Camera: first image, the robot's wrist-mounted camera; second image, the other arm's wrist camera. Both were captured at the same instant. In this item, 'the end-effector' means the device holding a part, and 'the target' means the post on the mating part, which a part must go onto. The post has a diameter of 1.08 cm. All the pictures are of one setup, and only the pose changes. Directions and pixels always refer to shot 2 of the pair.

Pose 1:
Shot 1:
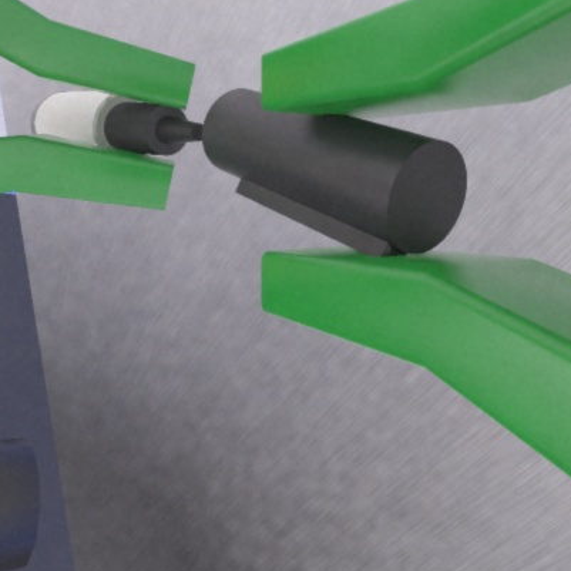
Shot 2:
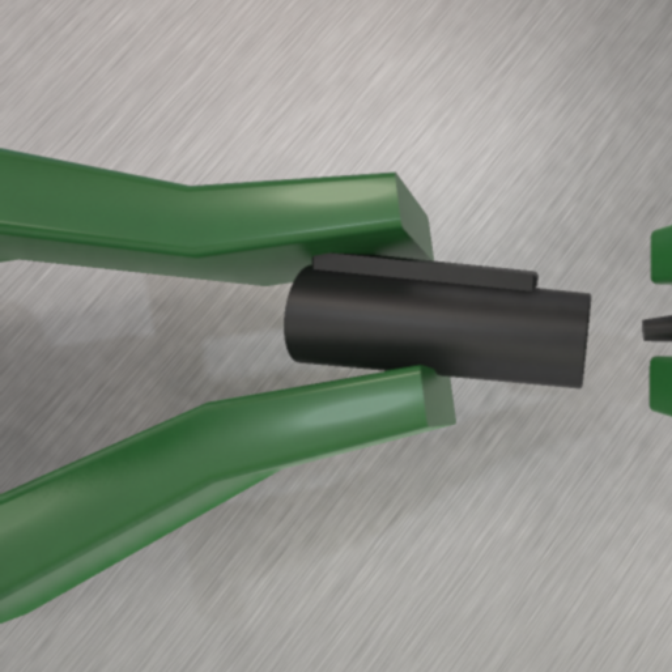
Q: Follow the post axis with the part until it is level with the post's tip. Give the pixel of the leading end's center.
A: (642, 337)

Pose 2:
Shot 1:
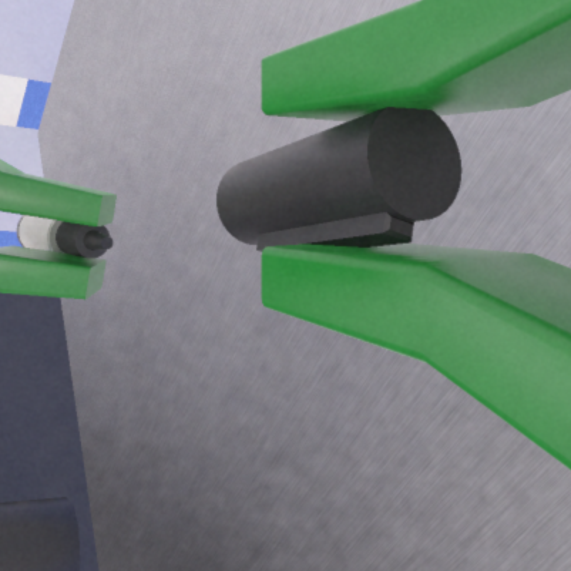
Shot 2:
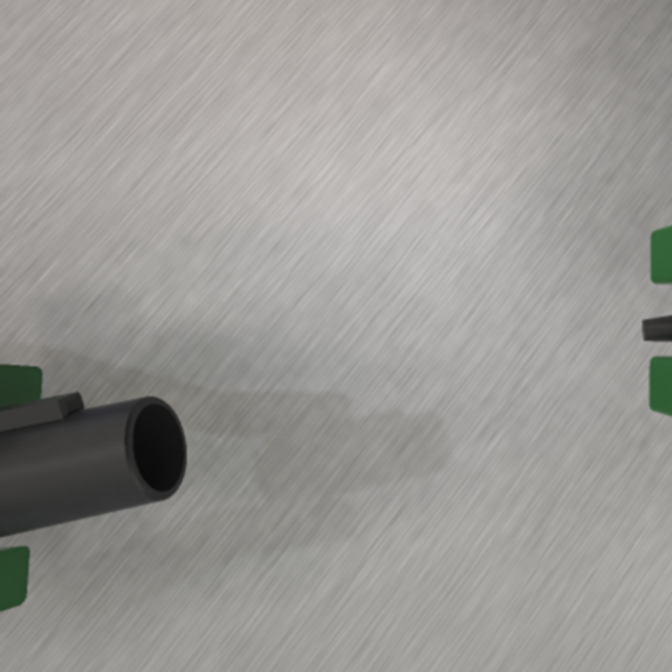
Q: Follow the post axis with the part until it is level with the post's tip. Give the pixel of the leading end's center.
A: (648, 407)

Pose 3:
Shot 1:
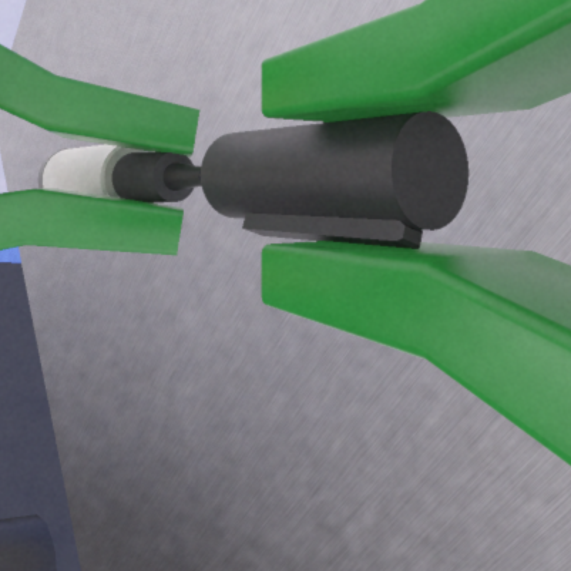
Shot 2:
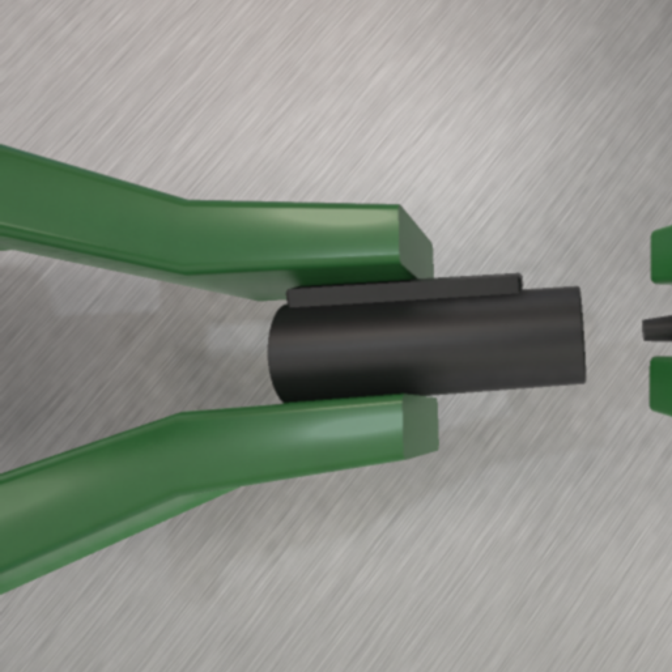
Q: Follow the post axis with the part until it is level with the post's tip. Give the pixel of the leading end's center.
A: (643, 330)

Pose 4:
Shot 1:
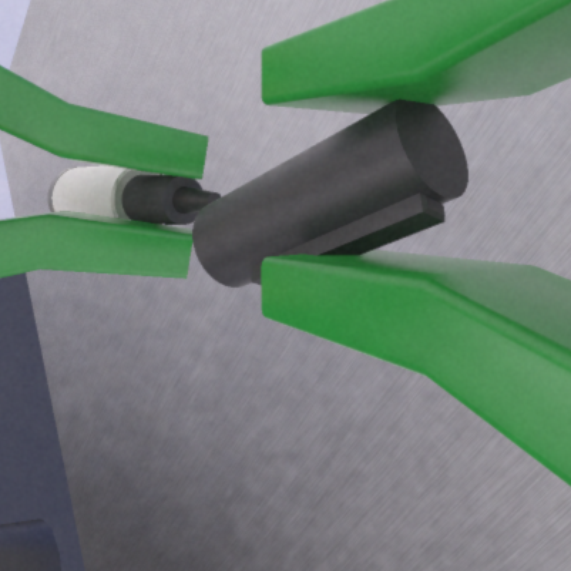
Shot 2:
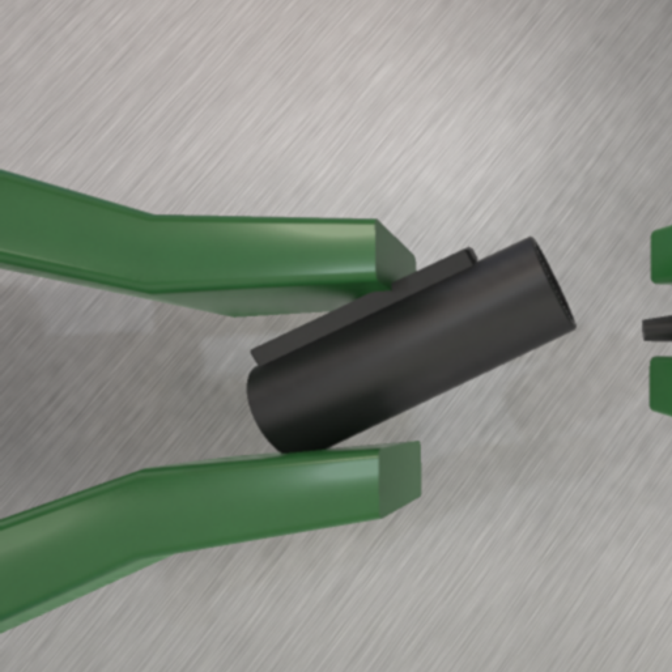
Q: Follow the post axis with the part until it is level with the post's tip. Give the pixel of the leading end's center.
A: (644, 276)

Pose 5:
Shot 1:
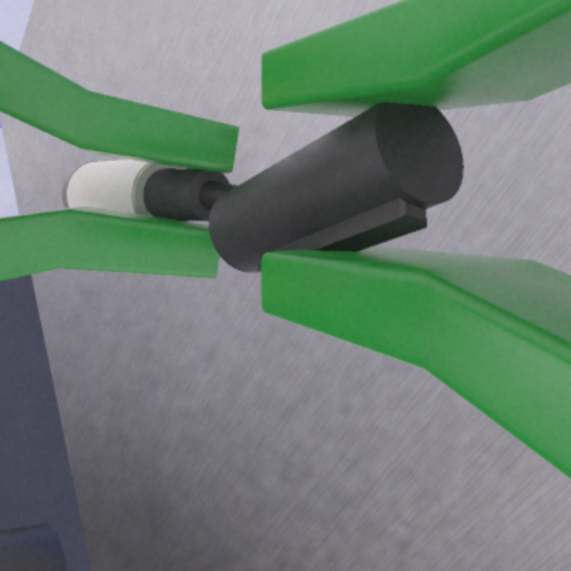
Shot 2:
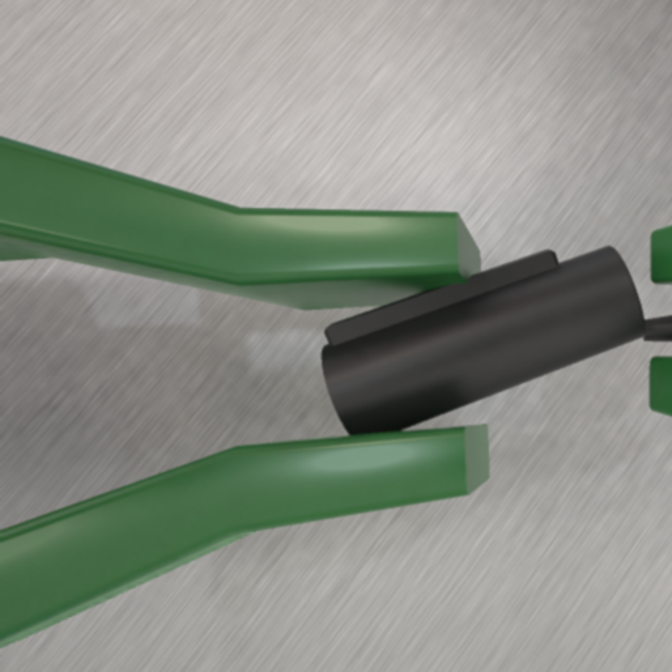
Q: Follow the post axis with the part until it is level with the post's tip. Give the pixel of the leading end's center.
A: (641, 290)

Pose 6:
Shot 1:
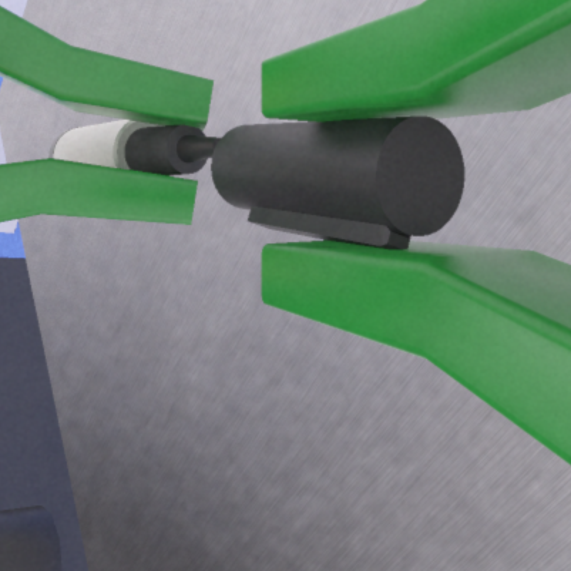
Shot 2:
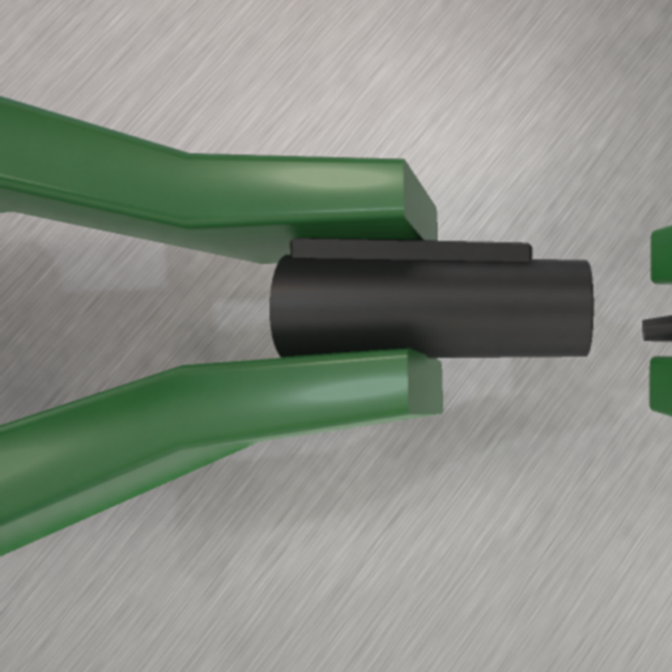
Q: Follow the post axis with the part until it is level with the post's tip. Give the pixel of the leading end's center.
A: (641, 304)
